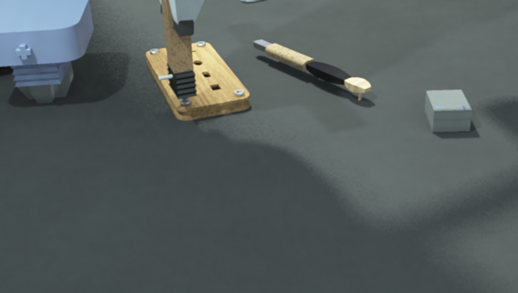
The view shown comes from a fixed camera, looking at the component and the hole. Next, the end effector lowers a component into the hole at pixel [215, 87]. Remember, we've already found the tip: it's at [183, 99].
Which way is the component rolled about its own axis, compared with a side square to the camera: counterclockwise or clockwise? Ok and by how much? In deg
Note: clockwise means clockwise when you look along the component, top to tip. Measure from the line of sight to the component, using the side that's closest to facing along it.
Hard to tell from this view: probably between 4.0° clockwise and 32.0° counterclockwise. A closer look or another angle would help.
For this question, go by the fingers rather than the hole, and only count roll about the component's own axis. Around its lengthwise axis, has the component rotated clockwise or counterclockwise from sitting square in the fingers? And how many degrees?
Can't tell exactly from this view: probably between 19.0° clockwise and 18.0° counterclockwise. A closer look or another angle would help.
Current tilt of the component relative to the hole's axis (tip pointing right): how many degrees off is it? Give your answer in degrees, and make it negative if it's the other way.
-0.3
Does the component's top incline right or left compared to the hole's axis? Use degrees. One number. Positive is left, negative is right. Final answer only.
-0.3
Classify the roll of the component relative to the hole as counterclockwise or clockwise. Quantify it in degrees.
Can't tell exactly from this view: probably between 11.0° clockwise and 25.0° counterclockwise. I'd look again from closer, or from another side.
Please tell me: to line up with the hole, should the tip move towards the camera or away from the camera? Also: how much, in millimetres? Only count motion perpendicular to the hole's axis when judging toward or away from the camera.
26.9 mm away
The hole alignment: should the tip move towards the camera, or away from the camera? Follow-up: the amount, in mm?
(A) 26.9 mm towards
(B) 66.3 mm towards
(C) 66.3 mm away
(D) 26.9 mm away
D
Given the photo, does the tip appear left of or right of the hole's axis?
left
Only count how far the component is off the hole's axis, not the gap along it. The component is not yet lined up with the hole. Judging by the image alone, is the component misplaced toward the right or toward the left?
Toward the left
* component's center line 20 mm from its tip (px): [180, 61]
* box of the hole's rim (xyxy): [209, 83, 221, 90]
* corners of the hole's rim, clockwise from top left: [209, 85], [217, 83], [221, 88], [213, 90]
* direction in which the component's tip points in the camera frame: [0.03, 0.87, 0.50]
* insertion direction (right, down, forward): [0.04, 0.87, 0.48]
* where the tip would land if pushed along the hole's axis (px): [184, 111]
